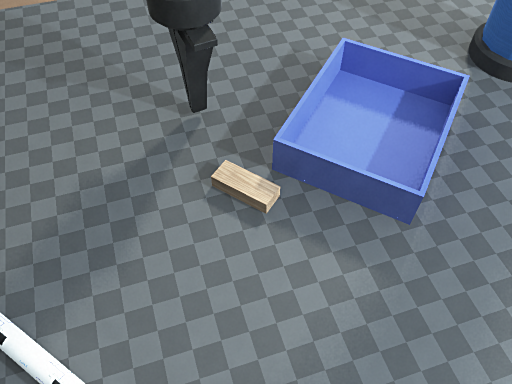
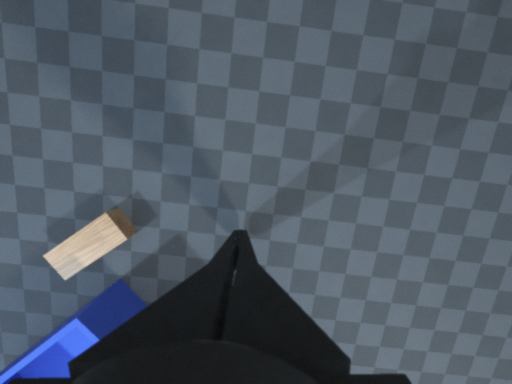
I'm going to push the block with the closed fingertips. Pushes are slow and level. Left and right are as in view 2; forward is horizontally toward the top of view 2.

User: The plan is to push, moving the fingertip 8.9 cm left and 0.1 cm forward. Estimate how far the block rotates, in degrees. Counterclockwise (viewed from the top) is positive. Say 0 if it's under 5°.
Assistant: 8

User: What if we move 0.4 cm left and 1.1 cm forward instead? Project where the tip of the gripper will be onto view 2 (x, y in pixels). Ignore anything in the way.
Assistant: [234, 223]

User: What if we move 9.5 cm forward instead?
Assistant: [238, 93]

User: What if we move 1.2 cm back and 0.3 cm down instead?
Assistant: [241, 252]
